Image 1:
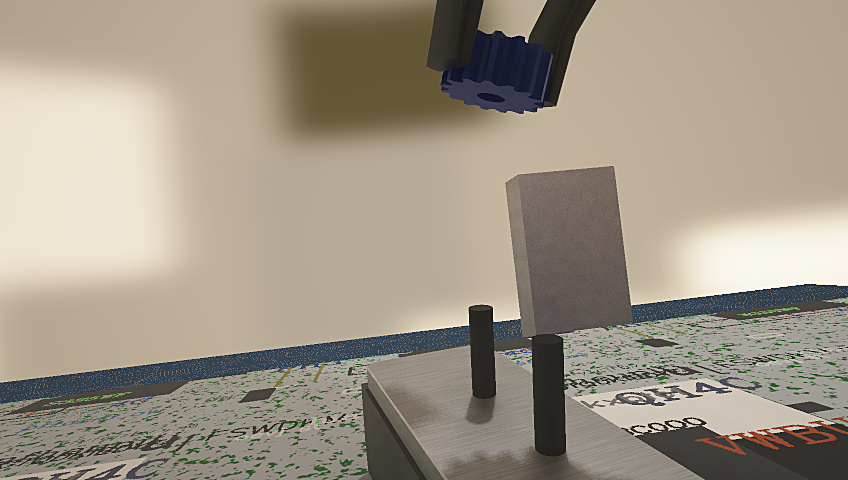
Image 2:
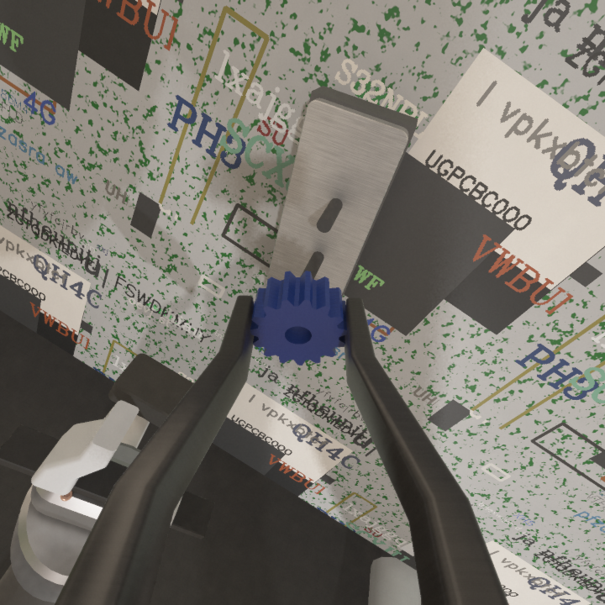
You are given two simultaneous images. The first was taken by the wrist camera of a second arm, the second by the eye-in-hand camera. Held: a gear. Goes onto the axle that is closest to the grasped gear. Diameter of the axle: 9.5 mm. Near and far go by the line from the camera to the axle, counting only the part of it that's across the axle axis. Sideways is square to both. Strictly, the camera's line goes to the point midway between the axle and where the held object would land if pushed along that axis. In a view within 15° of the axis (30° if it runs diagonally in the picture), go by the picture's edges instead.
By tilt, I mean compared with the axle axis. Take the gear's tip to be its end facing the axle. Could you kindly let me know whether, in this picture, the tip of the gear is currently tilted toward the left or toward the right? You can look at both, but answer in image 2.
The tip is tilted toward the left.
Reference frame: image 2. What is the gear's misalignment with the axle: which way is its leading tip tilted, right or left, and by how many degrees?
Left, 16 degrees
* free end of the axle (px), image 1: x=480, y=307
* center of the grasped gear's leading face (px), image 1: x=490, y=97
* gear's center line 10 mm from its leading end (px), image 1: x=496, y=72
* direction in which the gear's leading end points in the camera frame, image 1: [-0.22, 0.98, 0.05]
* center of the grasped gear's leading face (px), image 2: x=299, y=306
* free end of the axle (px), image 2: x=323, y=225
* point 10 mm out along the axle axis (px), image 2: x=319, y=232
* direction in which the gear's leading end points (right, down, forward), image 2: [0.04, -0.69, 0.72]
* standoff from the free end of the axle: 81.3 mm
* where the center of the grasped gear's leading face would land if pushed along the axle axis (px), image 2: x=337, y=229
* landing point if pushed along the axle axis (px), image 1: x=499, y=304
